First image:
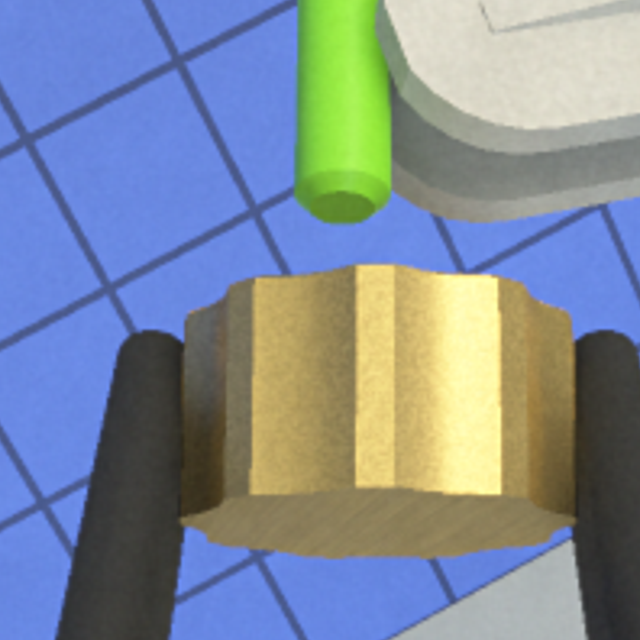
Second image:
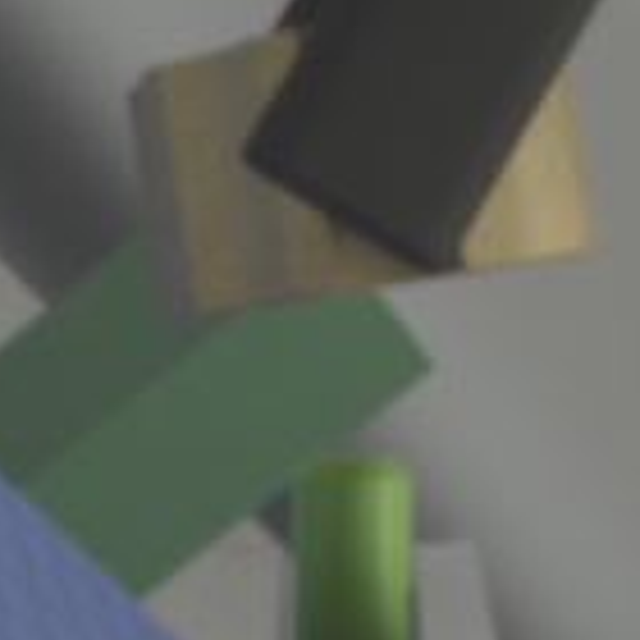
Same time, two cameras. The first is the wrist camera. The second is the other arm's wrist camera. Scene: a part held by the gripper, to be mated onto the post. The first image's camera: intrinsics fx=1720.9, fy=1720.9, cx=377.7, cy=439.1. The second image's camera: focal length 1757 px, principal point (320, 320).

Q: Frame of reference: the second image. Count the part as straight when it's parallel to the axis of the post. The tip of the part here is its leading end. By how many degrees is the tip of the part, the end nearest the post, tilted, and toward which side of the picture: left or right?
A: 9° to the right

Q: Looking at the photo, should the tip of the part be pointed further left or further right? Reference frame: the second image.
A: It should be pointed further left.

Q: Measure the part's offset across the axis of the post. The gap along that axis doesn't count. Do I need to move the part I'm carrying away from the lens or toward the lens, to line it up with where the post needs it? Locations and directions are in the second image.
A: I need to move it away from the lens.

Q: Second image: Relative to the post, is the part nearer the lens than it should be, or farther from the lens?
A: Nearer

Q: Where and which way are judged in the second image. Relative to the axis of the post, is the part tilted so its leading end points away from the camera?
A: Yes

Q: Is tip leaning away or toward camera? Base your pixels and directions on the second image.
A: away
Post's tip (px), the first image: (342, 208)
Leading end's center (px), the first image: (378, 325)
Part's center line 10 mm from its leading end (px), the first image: (378, 448)
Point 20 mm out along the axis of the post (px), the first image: (340, 430)
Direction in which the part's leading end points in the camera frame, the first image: [0.00, -0.97, 0.23]
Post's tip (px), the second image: (350, 456)
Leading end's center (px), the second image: (383, 288)
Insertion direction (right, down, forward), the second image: [0.00, 1.00, -0.02]
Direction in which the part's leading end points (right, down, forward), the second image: [0.16, 0.99, 0.01]
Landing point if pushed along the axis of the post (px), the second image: (383, 458)
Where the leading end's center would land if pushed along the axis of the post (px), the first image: (378, 198)
